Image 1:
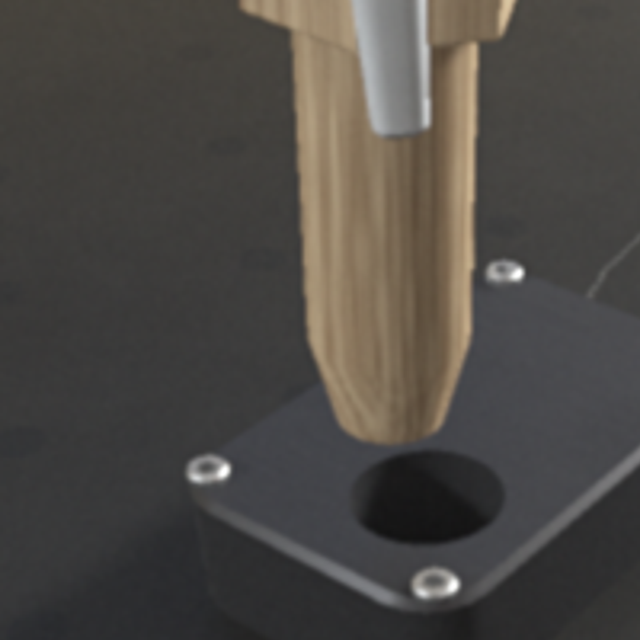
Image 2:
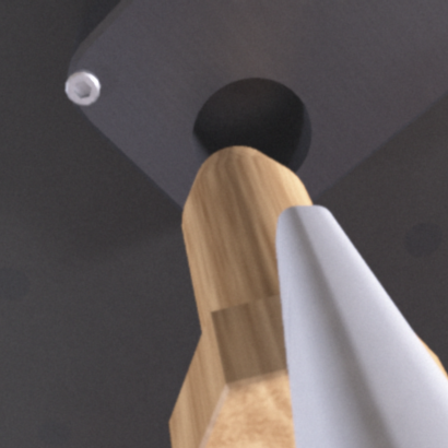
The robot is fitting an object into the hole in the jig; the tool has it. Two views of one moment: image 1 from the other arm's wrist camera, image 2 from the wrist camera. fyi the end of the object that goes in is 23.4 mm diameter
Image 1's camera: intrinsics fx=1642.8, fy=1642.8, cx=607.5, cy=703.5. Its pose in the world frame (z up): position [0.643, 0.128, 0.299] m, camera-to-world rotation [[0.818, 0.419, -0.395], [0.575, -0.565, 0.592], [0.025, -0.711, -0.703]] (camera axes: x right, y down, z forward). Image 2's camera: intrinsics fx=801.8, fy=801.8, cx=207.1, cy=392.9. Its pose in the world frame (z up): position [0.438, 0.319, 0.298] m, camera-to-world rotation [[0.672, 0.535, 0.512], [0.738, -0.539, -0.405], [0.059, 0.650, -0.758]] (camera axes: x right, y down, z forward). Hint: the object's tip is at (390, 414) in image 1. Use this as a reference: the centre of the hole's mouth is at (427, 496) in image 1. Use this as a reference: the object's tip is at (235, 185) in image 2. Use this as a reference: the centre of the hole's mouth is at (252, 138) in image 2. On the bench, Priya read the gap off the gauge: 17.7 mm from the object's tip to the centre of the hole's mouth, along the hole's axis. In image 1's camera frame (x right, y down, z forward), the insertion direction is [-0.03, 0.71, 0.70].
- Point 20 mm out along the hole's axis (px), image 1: (420, 391)
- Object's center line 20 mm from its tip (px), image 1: (388, 296)
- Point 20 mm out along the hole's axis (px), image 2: (262, 181)
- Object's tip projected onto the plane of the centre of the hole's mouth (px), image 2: (228, 147)
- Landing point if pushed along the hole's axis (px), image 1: (398, 506)
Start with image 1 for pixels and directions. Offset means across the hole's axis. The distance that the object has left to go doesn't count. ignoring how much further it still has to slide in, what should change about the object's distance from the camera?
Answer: make it farther
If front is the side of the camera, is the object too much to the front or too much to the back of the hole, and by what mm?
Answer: Too much to the front, 2.3 mm.
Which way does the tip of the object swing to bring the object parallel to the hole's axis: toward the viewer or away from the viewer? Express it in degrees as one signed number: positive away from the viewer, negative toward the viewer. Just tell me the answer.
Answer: 1
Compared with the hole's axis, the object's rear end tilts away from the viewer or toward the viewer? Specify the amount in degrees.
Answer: 1 deg away
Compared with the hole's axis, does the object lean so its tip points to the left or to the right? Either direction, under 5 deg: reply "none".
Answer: none
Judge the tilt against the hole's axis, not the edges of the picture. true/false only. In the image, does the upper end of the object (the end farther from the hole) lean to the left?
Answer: false
